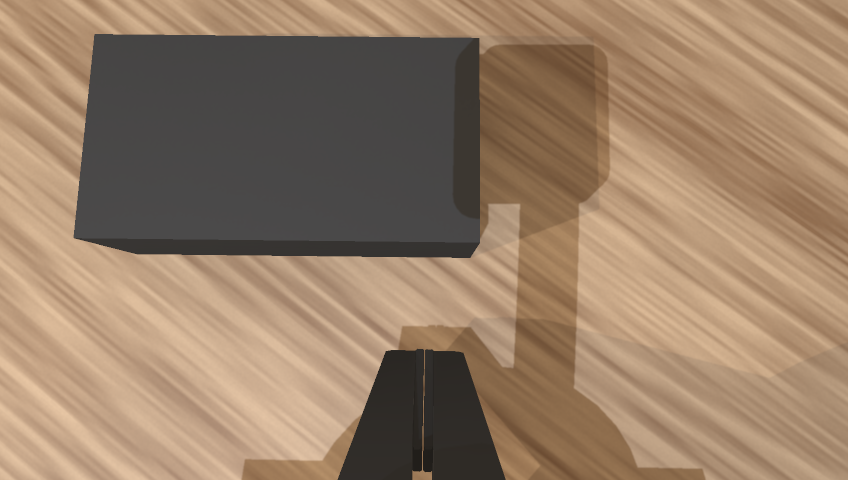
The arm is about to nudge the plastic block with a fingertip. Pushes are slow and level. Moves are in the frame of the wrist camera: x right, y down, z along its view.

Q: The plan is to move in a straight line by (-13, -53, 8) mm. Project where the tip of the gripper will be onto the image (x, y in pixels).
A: (369, 132)

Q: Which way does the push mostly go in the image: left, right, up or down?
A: up

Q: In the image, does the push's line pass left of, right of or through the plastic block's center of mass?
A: Right of it

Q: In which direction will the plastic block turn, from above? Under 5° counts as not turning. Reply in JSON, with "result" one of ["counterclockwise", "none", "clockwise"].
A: {"result": "counterclockwise"}

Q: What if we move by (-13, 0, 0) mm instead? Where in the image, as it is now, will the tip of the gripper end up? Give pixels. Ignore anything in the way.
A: (367, 360)
